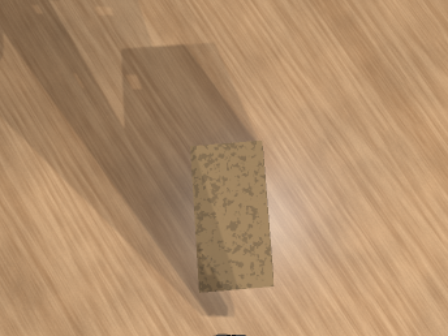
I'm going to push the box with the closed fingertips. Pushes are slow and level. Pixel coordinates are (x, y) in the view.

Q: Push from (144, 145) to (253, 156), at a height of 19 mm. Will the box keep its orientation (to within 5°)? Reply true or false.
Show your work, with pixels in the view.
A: In the view, it goes mostly right.
The center of mass is at (234, 215).
The push's line passes above the center of mass.
Pushing right, above the center of mass, turns it clockwise.
Answer: false
